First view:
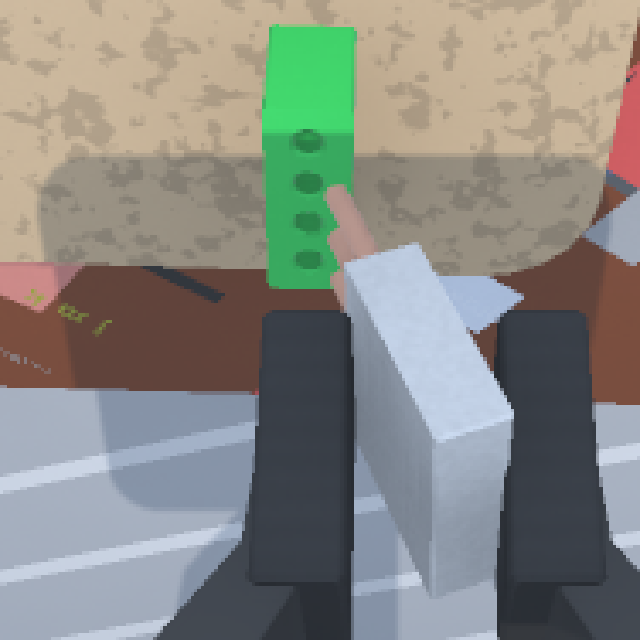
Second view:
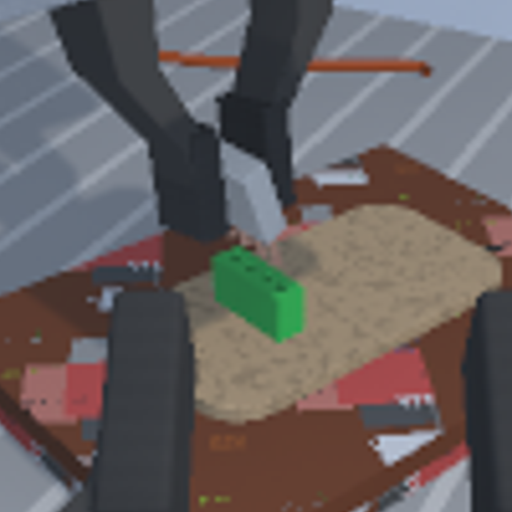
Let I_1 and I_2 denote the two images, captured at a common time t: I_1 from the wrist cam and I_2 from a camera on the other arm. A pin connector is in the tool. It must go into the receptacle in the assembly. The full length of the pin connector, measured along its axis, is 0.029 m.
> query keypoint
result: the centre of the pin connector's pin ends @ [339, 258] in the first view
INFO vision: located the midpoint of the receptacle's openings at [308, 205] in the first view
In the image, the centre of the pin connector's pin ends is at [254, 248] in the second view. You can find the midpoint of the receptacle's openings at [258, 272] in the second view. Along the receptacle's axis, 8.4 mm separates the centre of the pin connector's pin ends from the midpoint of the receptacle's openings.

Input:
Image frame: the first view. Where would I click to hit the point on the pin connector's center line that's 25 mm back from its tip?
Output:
[450, 475]

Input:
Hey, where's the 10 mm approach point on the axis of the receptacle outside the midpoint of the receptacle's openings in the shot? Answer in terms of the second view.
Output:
[258, 233]

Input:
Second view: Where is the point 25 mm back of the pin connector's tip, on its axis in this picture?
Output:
[223, 166]

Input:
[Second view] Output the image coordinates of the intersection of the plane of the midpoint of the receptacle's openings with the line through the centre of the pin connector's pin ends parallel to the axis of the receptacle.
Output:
[254, 281]

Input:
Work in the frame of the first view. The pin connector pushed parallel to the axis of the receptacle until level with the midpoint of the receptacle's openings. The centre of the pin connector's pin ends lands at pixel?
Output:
[341, 189]

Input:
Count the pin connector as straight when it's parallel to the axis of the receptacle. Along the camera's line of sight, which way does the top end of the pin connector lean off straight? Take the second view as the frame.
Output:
Toward the camera

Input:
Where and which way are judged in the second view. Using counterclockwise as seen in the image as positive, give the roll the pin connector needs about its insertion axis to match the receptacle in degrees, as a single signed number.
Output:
-3

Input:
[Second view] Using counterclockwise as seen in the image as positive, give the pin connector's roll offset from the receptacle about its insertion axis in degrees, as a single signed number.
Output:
3

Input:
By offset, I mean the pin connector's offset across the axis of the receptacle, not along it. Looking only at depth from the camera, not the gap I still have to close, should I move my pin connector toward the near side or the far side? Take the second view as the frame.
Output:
Toward the far side.

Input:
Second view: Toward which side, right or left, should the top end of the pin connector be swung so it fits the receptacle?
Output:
right
